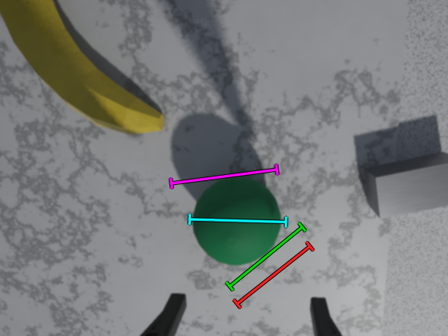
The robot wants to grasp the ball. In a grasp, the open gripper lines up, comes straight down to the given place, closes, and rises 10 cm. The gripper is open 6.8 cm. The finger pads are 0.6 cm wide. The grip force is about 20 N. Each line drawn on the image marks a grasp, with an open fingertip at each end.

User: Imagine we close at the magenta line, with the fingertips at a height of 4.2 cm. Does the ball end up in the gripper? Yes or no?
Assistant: No
